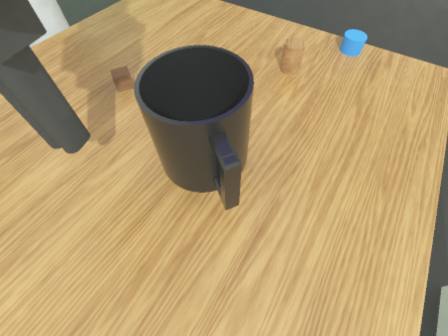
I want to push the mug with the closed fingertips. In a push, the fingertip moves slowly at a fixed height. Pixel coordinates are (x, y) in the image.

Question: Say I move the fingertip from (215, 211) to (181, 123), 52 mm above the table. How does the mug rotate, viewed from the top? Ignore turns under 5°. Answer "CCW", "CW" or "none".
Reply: CW
